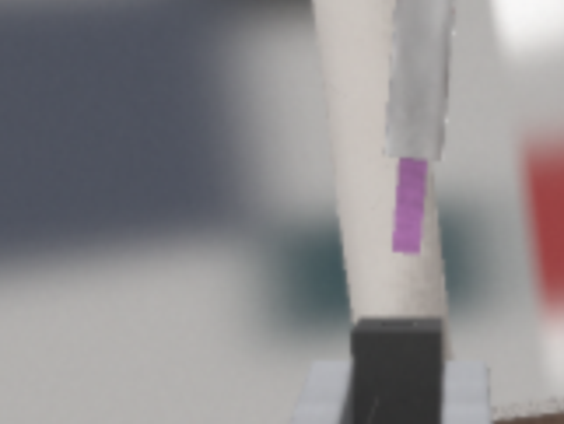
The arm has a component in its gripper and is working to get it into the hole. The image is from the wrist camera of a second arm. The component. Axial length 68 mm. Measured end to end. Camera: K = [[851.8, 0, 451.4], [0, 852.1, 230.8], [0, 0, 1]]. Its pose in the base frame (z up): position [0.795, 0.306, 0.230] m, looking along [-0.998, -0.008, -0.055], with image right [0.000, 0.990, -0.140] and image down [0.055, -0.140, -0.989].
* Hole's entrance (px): [399, 323]
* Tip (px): [406, 252]
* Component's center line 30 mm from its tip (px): [422, 43]
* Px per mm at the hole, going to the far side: 1.2
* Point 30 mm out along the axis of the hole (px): [398, 120]
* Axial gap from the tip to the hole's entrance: 10.9 mm
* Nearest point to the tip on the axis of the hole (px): [399, 250]
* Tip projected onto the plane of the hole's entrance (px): [406, 327]

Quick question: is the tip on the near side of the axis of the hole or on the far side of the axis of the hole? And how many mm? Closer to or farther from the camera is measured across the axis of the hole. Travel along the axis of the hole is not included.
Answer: Can't tell exactly from this view: probably between 11.0 mm to the near side and 2.0 mm to the far side. I'd look again from closer, or from another side.

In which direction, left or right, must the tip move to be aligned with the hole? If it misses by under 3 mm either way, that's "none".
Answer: none

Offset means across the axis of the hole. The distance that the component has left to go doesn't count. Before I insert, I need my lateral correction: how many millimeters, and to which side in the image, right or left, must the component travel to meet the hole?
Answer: 1.0 mm, left

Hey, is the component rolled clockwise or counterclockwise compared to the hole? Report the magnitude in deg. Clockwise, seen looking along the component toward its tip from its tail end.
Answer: Can't tell exactly from this view: somewhere between 44 degrees clockwise and 14 degrees counterclockwise. I'd look again from closer, or from another side.

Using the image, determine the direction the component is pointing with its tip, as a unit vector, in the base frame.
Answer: [-0.01, -0.22, -0.98]

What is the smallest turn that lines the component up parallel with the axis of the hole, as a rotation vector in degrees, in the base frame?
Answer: [5, 0, 0]

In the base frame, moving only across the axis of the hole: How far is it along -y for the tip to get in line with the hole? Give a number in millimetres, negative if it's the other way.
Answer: 1.2

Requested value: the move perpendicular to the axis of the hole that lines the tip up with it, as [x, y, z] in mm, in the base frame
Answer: [-2.8, -1.2, 0.2]
